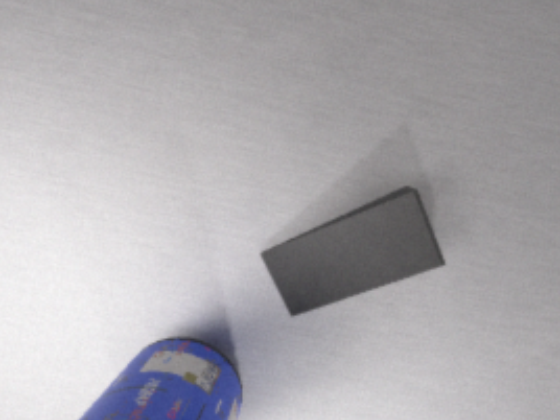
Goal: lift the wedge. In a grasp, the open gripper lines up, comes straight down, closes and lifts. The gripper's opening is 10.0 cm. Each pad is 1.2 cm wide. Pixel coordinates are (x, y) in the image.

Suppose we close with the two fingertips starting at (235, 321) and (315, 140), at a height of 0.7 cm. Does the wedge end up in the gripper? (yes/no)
no
